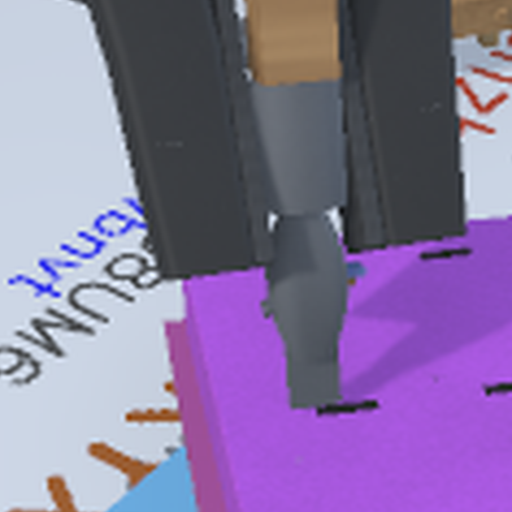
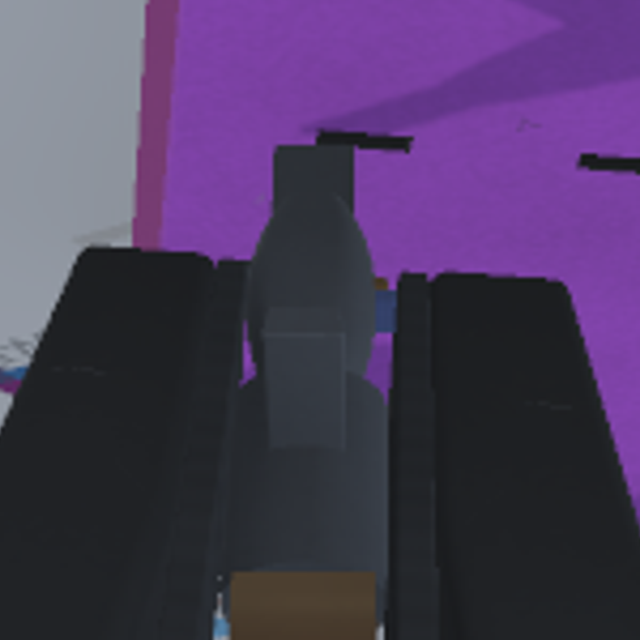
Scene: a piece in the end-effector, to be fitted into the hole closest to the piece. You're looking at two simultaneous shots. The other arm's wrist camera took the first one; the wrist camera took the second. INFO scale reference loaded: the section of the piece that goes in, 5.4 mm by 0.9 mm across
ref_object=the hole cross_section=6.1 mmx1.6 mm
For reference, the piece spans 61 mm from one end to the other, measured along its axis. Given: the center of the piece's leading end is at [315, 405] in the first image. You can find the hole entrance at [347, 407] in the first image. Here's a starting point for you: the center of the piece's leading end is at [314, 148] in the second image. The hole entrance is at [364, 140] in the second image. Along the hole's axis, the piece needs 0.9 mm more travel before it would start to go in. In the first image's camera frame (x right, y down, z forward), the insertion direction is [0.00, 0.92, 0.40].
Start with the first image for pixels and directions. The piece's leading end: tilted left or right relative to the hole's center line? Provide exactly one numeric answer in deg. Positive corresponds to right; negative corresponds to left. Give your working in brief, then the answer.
Leading end at [315, 405]
30 mm back along its center line: [296, 117]
If it were straight, that would be at [304, 137]
The difference has a component of 8.2 px left
At about 10.45 px/mm, that's 8.2 / 10.45 = 0.8 mm
Its rear end leans asin(0.8 / 30) = 2° that way, so its leading end points right
Answer: 2
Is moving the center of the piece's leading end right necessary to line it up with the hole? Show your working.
Leading end at [315, 405], hole at [347, 407]
Gap along the axis ≈ 0.9 mm
Pushed straight in, it lands at [315, 412]
Its miss has a component of 31.7 px left
Scale that way ≈ 9.82 px/mm
Offset = 31.7 / 9.82 = 3.2 mm
Answer: yes
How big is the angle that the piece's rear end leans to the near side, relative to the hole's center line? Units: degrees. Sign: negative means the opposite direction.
-13
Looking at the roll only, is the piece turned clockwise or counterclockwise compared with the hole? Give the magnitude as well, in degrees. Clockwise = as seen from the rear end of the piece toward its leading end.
7° counterclockwise
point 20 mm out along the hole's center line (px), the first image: [341, 235]
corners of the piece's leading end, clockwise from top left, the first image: [289, 407], [339, 400], [342, 402], [291, 410]
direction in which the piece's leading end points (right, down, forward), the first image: [0.04, 0.98, 0.19]
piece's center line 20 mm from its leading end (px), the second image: [309, 392]
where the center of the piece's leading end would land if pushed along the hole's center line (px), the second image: [315, 137]
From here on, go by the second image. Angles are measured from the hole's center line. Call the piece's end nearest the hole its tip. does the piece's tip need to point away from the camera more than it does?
no
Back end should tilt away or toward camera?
away
